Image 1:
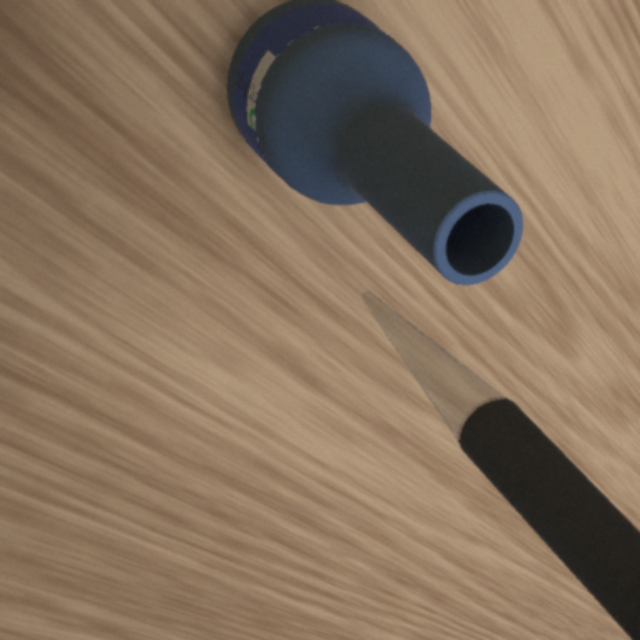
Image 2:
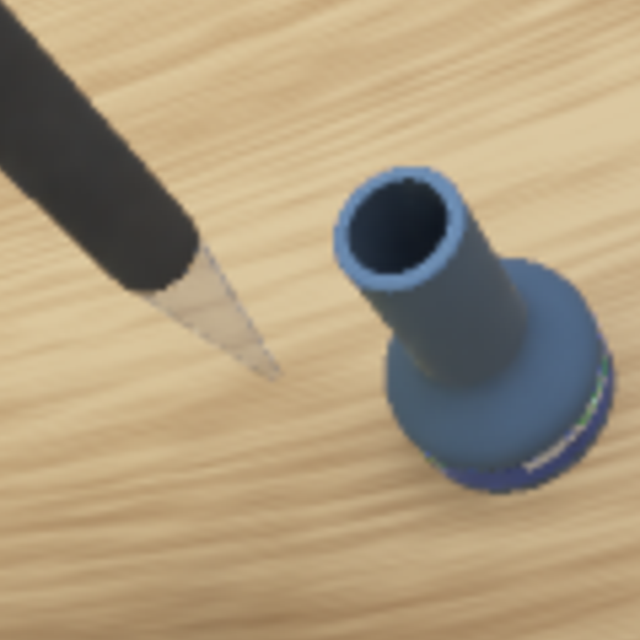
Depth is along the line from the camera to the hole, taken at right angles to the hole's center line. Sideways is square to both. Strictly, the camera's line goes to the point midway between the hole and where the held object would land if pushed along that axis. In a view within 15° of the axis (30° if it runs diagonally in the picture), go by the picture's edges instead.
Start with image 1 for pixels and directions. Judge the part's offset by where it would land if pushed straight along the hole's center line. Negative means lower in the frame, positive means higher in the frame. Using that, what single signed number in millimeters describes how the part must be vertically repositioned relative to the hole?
+21.8 mm
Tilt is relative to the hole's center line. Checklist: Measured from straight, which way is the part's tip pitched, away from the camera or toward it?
The tip is pitched 1.8° toward the camera.
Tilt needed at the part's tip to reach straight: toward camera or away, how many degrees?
Away, 1.8°
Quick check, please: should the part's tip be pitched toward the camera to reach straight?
No
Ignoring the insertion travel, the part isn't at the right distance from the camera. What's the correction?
Move it farther from the camera.
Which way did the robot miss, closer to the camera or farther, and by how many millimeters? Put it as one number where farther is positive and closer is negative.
-17.7 mm
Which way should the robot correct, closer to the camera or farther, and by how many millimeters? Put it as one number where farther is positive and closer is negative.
+17.7 mm
